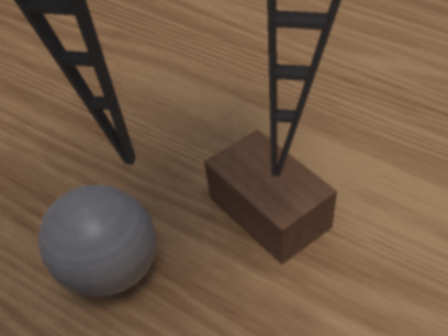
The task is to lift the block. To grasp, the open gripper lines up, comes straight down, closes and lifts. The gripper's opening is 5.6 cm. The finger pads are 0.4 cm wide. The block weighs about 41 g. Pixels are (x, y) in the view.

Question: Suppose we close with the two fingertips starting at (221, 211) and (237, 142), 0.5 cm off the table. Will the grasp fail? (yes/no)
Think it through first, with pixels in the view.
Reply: Way in: clear.
The fingers overlap it by 2.5 cm from their tips.
They meet a corner or a slope.
That's too steep for friction to hold.
Answer: yes
